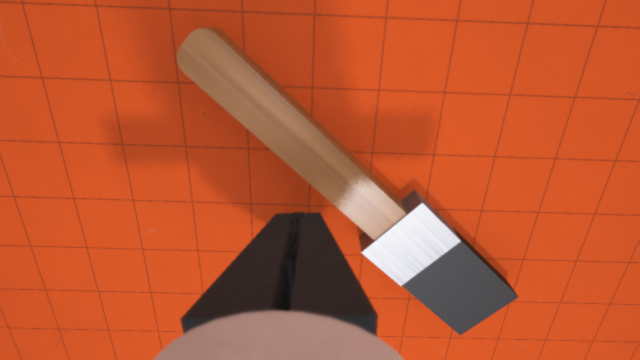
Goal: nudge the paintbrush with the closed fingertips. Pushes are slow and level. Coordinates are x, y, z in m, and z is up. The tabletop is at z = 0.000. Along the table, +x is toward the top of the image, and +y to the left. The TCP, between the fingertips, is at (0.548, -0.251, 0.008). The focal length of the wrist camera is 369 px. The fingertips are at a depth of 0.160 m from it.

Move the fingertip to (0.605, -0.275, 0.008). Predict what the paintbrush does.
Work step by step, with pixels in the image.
The push goes from (299, 229) to (360, 96).
In the image, it goes mostly up.
The center of mass is at (380, 213).
The push's line passes left of the center of mass.
Pushing up, left of the center of mass, turns it clockwise.
Answer: It slides, and turns clockwise by about 30° (seen from above).

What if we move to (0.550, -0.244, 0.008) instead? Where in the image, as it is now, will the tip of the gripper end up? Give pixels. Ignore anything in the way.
(283, 226)
